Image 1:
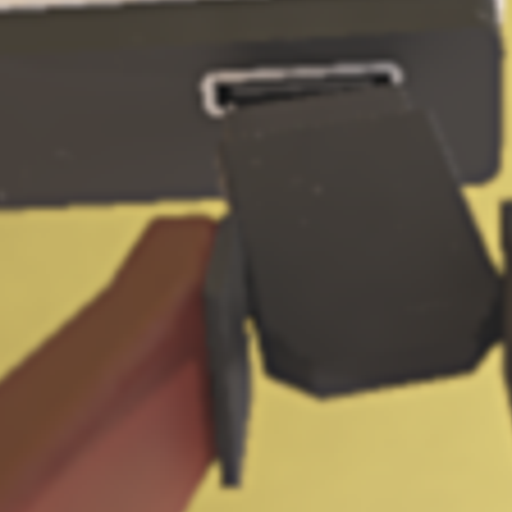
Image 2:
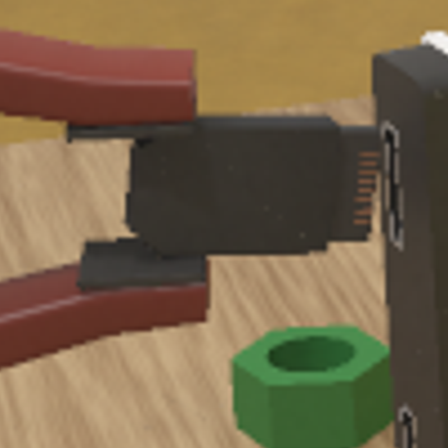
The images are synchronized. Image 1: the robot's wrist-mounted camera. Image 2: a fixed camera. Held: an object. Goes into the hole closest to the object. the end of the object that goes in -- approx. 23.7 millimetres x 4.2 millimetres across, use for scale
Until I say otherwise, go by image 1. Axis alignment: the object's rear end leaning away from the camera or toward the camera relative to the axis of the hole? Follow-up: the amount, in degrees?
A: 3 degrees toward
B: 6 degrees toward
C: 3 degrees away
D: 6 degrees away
A
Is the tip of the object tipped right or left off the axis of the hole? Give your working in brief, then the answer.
Tip at (312, 108)
50 mm back along its center line: (393, 363)
If it were straight, that would be at (312, 384)
The difference has a component of 81.1 px right
At about 9.36 px/mm, that's 81.1 / 9.36 = 8.7 mm
Its rear end leans asin(8.7 / 50) = 10° that way, so its tip points left
So: Left
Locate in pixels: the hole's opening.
(302, 89)
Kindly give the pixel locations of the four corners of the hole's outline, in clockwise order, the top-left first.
(210, 80), (392, 70), (393, 99), (214, 109)
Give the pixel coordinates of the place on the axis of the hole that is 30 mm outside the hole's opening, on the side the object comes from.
(301, 236)
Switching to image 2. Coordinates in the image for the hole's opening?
(393, 185)
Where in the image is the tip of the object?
(372, 183)
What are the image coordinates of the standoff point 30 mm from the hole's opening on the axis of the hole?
(255, 213)
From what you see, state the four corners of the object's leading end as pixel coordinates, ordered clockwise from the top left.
(375, 124), (382, 130), (370, 242), (362, 235)
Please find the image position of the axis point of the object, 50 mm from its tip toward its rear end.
(136, 185)
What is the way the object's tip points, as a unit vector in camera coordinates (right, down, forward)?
[0.93, 0.02, 0.37]
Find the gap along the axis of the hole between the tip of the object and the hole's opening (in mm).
4.5 mm
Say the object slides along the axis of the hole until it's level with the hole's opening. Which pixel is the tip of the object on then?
(392, 179)
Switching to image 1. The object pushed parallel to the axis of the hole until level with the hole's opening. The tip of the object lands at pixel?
(312, 88)
